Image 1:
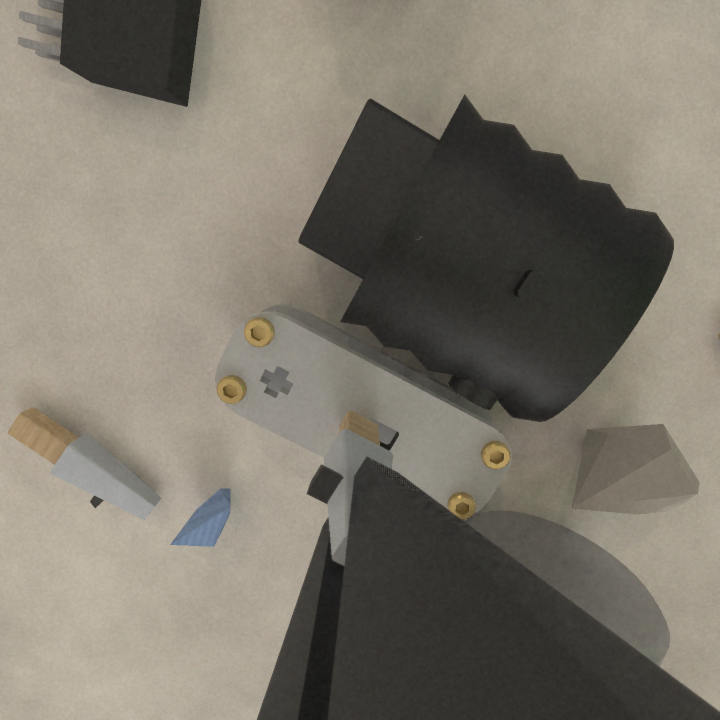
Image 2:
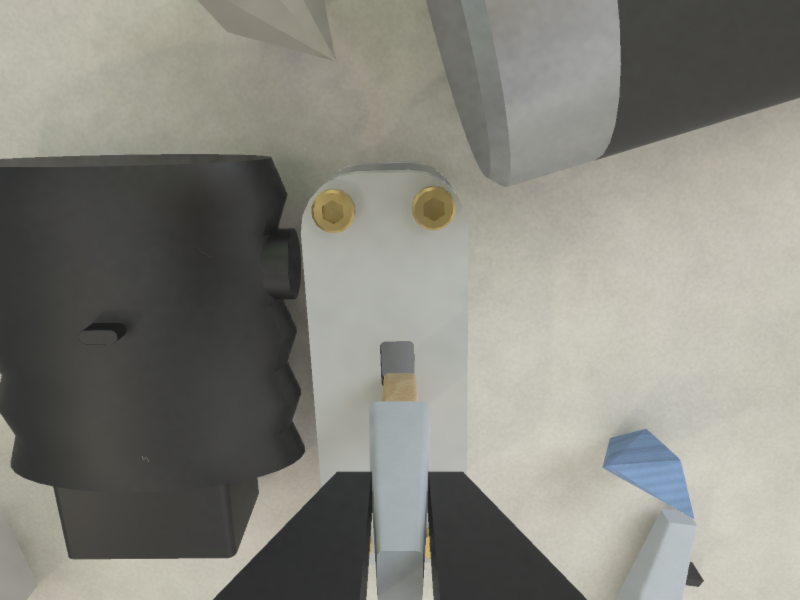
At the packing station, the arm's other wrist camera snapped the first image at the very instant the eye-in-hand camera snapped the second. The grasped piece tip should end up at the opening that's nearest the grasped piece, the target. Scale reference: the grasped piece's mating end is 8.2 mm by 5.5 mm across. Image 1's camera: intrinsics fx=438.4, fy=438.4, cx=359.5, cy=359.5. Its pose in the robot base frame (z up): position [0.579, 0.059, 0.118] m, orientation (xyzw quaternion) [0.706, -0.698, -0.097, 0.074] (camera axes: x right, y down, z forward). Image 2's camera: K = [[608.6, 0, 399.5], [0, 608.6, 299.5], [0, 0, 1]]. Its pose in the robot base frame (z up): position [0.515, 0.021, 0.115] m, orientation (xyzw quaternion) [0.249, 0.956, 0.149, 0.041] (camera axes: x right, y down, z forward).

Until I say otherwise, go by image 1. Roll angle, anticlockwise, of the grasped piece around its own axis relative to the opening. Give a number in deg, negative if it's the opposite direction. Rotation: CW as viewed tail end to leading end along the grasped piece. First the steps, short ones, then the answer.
Across its leading end, its midline runs from (344, 418) to (372, 433)
Matched to the opening, that would run from (344, 418) to (373, 433)
So it's rolled about 2° clockwise
Answer: -2

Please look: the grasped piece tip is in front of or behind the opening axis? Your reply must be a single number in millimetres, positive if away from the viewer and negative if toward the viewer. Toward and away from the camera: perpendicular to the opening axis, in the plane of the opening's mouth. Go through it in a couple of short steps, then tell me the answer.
Image 1: leading end at (358, 425), opening at (379, 434)
Image 2: leading end at (399, 394), opening at (397, 364)
Let g be the gap along the axis, d the offset away from image 1's camera, and s the offset to the right in image 1
s ≈ -5.0 mm
In image 1 it looks -2.2 mm out along the axis: 0.4 g + 0.91 d + 0.05 s = -2.2
In image 2 it looks 5.1 mm out along the axis: 0.4 g - 0.45 d - 0.8 s = 5.1
Solving: g = 0.2 mm, d = -2.2 mm
Answer: -2.2

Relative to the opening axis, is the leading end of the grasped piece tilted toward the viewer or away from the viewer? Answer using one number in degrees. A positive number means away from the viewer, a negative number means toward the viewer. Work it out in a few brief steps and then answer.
If it were straight, the grasped piece would be seen about 23° from end-on
It's seen about 24° from end-on
Its tail end leans 24 - 23 = 1° away from the viewer, so its leading end points toward the viewer
Answer: -1

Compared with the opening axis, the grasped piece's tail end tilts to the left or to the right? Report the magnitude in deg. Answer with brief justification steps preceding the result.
Leading end at (358, 425)
20 mm back along its center line: (358, 468)
If it were straight, that would be at (354, 465)
The difference has a component of 3.6 px to the right
At about 5.14 px/mm, that's 3.6 / 5.14 = 0.7 mm
Its tail end leans asin(0.7 / 20) = 2° that way, so its leading end points to the left
Answer: 2° right

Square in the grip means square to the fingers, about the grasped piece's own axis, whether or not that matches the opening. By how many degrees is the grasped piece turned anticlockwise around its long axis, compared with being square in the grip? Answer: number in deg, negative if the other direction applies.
0
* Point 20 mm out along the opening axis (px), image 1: (380, 476)
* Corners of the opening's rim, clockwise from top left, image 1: (369, 417), (400, 433), (389, 452), (358, 436)
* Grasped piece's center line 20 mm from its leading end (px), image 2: (399, 453)
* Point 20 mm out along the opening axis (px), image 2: (396, 423)
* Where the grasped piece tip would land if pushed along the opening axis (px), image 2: (400, 393)
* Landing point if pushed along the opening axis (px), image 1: (358, 425)

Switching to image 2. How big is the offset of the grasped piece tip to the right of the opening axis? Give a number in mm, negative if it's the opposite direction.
0.5

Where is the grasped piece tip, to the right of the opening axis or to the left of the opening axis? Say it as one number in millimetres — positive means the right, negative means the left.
0.5
